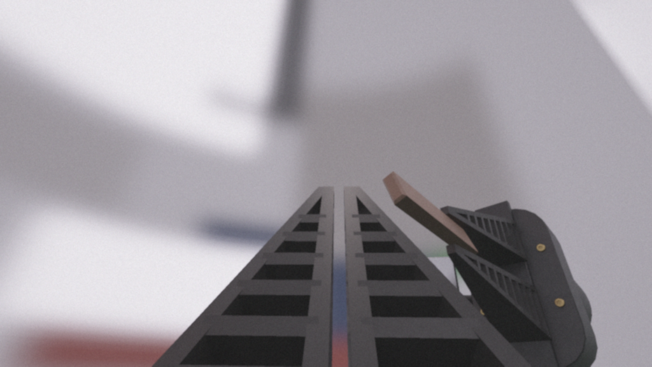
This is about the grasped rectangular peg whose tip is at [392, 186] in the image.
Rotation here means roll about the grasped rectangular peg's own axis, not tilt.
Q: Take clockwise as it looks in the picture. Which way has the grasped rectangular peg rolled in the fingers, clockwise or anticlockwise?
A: Anticlockwise

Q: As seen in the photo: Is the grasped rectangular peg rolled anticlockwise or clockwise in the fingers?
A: Anticlockwise
